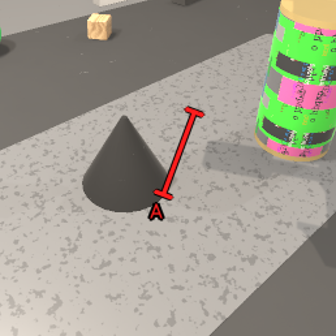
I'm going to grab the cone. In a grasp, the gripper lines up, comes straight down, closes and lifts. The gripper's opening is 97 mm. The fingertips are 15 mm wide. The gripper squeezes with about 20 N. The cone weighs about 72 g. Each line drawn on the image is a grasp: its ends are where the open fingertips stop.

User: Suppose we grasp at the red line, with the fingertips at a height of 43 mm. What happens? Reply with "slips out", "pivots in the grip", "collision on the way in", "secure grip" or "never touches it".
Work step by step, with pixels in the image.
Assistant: Open fingertips: [163, 194] and [194, 112]
Way in: clear.
Between the pads: nothing. They close 23 mm to the side of it.
Answer: never touches it
